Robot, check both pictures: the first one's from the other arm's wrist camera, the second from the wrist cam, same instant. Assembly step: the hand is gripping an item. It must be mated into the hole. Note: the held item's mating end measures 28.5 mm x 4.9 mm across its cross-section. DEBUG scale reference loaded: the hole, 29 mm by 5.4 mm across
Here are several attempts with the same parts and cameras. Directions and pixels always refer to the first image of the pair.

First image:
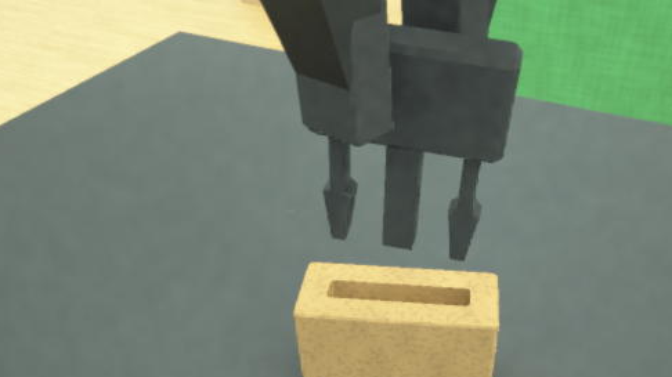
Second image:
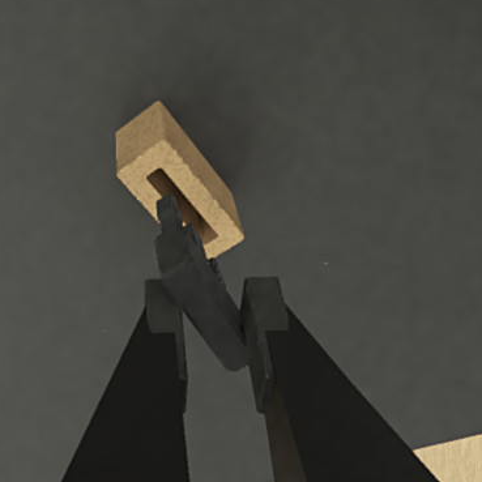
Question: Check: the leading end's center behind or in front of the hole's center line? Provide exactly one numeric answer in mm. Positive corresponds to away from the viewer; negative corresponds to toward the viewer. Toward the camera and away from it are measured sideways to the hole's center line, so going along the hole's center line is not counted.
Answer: 0.0
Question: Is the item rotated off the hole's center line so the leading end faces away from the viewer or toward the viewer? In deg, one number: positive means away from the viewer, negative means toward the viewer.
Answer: 5.0
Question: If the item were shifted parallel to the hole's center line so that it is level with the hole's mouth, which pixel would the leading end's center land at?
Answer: [399, 292]

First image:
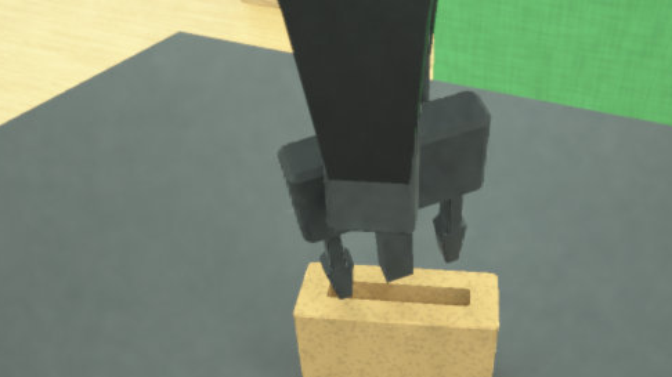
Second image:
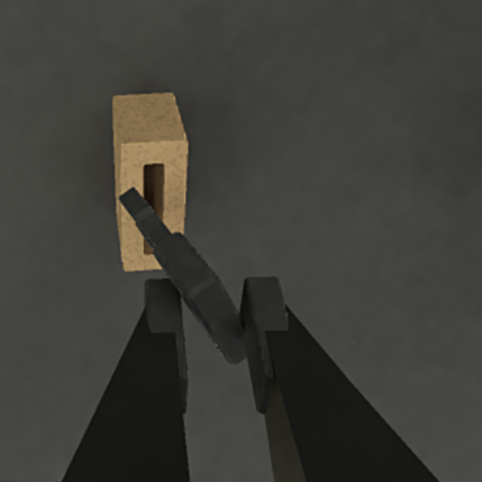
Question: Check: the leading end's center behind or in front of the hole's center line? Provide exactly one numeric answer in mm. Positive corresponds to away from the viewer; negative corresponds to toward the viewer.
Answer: 2.4
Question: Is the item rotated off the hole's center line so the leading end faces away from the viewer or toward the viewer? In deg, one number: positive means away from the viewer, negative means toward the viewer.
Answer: 19.2
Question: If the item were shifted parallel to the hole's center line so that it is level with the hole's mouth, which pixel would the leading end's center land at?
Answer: [396, 285]
